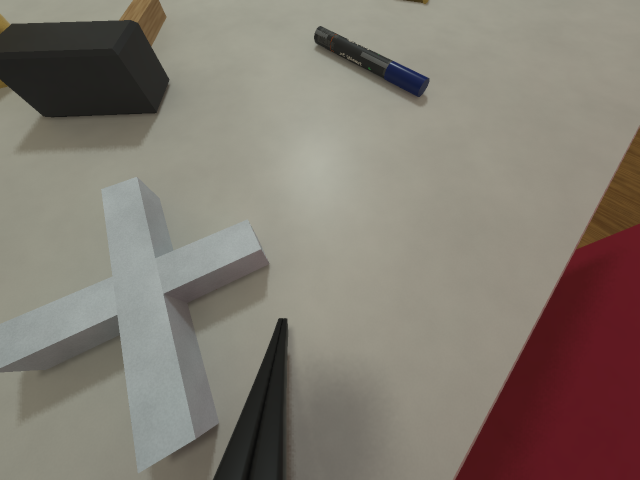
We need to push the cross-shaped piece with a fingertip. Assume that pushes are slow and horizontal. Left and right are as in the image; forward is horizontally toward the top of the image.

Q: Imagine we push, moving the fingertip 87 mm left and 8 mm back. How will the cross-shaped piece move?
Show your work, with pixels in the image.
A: The push goes from (283, 323) to (106, 342).
In the image, it goes mostly left.
The center of mass is at (152, 290). Projected to the push's height, it's at (148, 289).
The push's line passes below the center of mass.
Pushing left, below the center of mass, turns it clockwise.
Answer: It slides, and turns clockwise by about 35° (seen from above).
